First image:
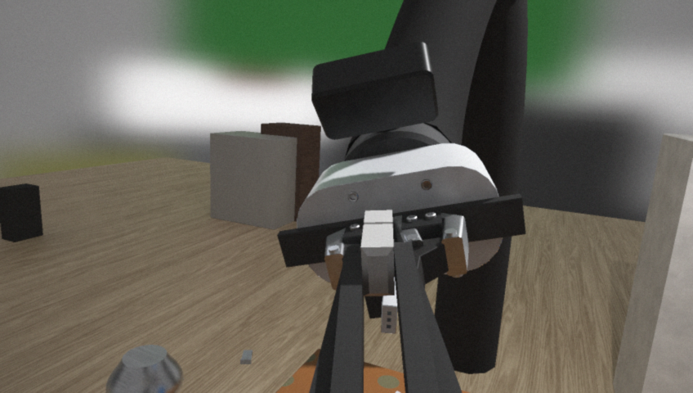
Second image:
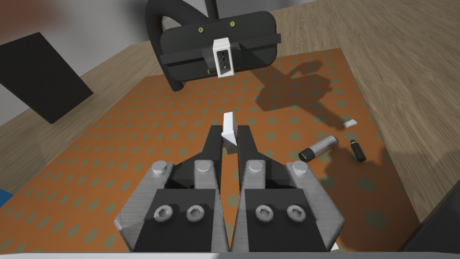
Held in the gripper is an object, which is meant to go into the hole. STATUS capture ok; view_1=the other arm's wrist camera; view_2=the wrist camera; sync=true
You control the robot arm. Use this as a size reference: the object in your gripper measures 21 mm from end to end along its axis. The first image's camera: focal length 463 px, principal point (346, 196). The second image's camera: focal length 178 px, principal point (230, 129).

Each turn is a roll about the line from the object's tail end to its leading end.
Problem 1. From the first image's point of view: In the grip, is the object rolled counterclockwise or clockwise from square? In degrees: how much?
clockwise, 13°
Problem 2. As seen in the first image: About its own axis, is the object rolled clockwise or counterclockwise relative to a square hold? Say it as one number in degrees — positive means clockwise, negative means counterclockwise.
13
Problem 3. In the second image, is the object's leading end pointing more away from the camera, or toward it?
away
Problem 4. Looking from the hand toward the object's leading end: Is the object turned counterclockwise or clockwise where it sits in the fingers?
counterclockwise
